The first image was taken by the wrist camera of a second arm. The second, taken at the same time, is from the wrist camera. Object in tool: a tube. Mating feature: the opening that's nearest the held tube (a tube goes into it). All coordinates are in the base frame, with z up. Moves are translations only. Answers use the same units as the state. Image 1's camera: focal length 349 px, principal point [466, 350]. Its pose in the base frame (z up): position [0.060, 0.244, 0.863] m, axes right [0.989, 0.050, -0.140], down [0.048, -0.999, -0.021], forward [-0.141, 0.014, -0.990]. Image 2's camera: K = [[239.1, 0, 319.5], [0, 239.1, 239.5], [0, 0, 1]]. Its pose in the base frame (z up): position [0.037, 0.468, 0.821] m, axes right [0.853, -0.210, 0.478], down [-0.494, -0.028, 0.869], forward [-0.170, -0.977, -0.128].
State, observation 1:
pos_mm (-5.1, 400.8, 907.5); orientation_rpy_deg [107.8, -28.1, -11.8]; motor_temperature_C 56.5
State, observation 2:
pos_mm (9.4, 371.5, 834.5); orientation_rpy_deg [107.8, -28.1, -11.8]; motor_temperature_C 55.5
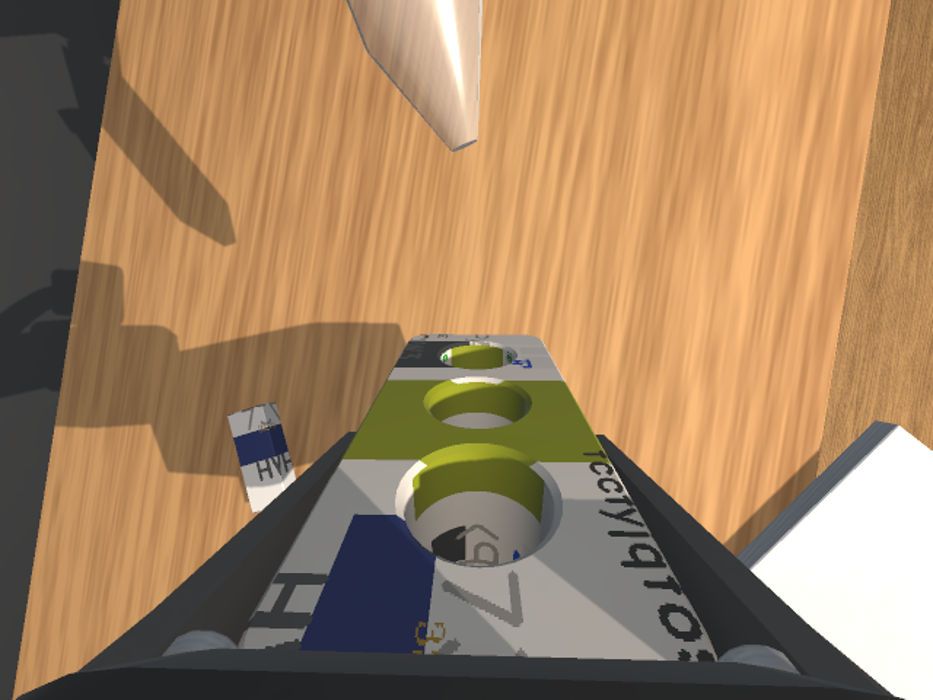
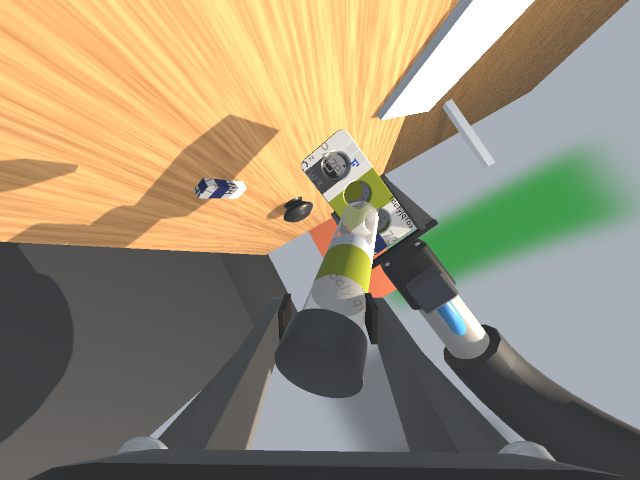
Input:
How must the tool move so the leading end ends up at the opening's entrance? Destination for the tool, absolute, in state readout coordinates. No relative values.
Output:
(12.6, 316.1, 813.2)

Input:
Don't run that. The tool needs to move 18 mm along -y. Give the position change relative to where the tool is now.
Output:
(0.0, -18.0, 0.0)

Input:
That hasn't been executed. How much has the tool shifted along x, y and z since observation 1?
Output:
(14.5, -29.3, -73.0)

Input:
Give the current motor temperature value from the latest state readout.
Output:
55.5 C
